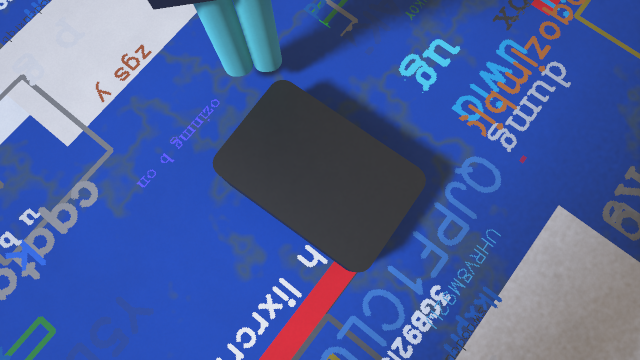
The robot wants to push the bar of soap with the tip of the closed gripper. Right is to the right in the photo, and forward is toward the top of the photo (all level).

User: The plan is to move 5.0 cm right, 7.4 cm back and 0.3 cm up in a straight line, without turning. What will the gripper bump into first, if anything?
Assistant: The bar of soap
